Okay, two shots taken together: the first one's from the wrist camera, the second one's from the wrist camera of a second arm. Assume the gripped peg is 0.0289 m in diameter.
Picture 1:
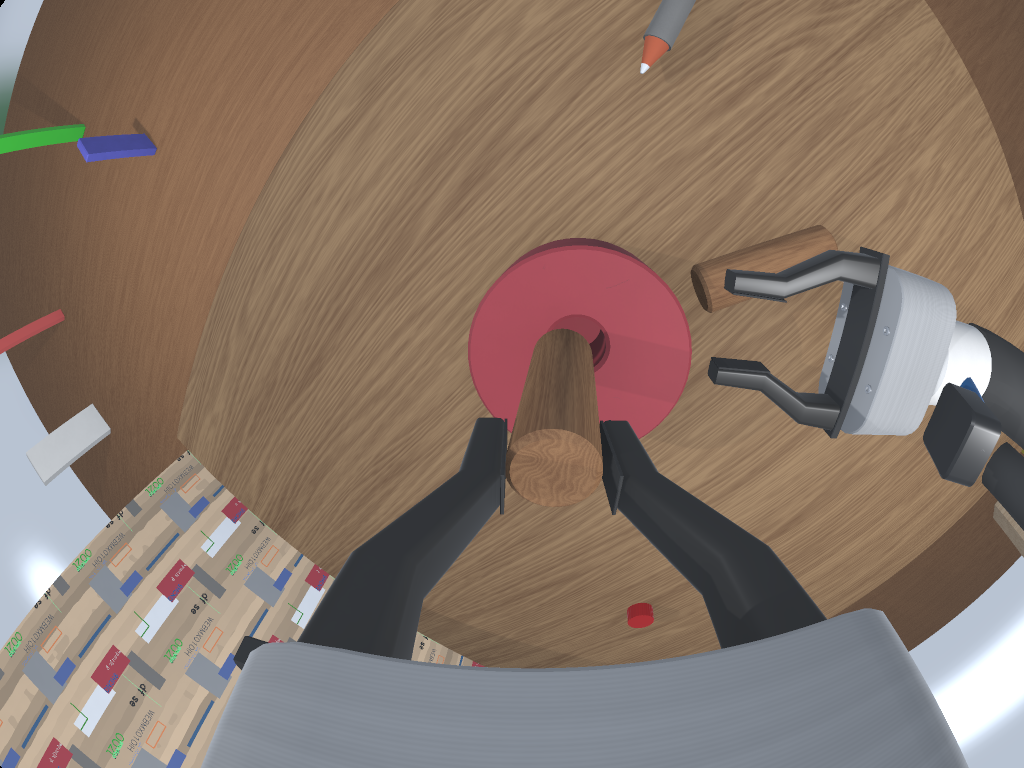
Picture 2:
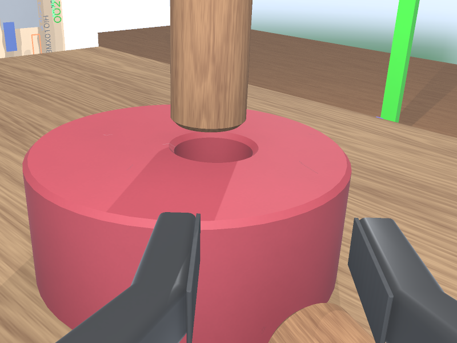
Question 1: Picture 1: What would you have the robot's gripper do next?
Shift the gripped peg 6.9 mm right and 2.2 mm to the near side. Then push it straight in.
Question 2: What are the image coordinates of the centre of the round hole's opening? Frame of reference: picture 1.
(576, 346)
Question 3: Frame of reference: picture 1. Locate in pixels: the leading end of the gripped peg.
(562, 355)
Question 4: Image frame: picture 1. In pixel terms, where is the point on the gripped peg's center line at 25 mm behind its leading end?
(561, 376)
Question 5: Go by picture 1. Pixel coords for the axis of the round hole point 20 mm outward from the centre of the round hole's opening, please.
(577, 361)
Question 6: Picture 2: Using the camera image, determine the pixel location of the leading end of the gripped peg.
(208, 121)
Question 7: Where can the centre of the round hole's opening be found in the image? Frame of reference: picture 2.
(213, 145)
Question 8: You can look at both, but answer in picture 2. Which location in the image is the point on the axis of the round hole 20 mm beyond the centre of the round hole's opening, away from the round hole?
(215, 93)
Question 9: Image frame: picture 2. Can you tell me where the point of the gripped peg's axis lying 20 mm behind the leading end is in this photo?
(209, 69)
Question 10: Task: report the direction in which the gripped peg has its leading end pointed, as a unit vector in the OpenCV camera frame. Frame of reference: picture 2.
[-0.04, 0.92, 0.39]
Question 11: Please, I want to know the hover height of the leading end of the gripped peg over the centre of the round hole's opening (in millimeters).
7.2
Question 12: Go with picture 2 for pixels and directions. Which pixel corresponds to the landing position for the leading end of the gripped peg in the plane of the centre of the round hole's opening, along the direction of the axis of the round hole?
(207, 139)
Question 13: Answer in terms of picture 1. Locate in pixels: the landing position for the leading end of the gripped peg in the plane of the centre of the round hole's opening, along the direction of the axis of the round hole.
(563, 350)
